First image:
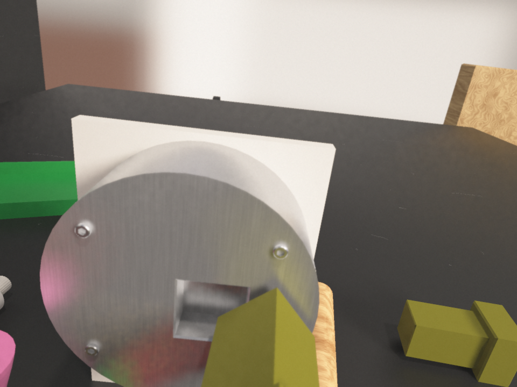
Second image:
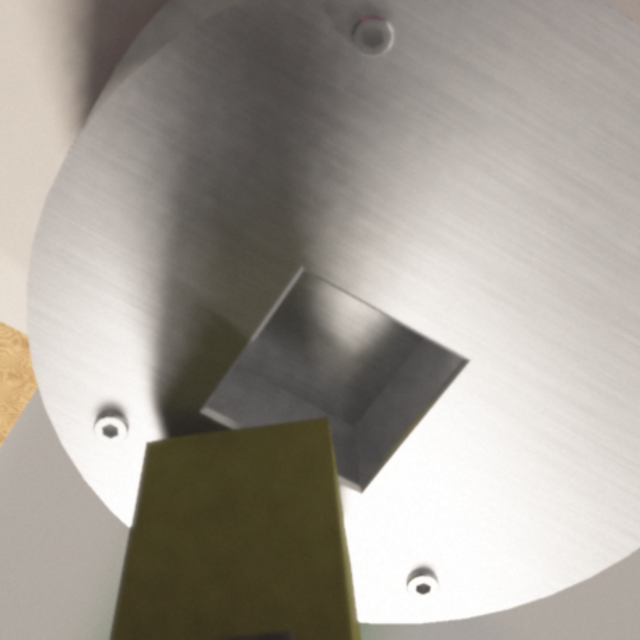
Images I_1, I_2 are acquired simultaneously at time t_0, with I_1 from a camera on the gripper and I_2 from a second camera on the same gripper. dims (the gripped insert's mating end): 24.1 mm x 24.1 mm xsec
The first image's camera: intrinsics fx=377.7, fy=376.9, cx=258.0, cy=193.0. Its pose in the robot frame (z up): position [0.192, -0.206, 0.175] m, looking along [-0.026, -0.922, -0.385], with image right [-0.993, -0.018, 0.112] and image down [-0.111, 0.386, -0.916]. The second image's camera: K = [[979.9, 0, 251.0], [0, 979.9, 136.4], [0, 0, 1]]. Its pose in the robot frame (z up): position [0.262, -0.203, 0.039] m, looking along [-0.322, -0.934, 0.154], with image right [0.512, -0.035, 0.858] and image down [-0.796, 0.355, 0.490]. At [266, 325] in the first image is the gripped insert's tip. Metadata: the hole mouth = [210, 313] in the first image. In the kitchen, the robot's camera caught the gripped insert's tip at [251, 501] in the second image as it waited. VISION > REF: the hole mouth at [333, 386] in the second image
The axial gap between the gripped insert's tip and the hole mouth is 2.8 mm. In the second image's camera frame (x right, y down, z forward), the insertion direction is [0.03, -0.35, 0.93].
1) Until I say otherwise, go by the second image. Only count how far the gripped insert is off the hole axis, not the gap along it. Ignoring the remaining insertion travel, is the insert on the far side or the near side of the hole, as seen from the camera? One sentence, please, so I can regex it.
It is on the far side.
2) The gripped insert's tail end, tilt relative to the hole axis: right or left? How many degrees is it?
1° right
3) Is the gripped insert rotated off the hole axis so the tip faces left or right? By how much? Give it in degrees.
1° left
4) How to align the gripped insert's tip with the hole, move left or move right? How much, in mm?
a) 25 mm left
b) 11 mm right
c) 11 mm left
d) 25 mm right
b
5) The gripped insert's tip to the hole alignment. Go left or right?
right
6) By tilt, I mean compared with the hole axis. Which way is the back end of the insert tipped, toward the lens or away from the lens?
Toward the lens
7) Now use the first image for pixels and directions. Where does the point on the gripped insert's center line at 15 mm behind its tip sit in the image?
[264, 359]
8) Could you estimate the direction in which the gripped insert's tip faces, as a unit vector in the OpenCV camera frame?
[0.07, -0.38, 0.92]
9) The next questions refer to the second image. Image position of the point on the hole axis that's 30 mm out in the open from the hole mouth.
[346, 560]
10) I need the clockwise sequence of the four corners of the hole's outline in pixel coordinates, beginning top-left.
[303, 272], [464, 361], [360, 490], [206, 410]
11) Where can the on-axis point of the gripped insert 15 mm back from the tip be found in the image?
[250, 585]
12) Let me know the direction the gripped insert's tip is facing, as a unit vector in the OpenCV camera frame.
[0.01, -0.32, 0.95]
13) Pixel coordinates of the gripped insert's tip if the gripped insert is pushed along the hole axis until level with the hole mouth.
[252, 487]
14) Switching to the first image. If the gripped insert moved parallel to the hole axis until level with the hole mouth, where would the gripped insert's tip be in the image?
[266, 320]
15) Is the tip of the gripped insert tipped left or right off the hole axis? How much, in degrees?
3° right
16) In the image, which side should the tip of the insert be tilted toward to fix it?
Left
